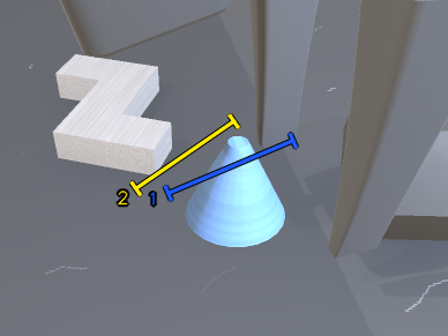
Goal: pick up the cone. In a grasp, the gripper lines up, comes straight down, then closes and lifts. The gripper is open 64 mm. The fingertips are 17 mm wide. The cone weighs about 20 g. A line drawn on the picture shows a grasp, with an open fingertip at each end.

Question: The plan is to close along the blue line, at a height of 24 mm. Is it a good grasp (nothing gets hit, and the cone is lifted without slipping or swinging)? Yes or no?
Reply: Yes
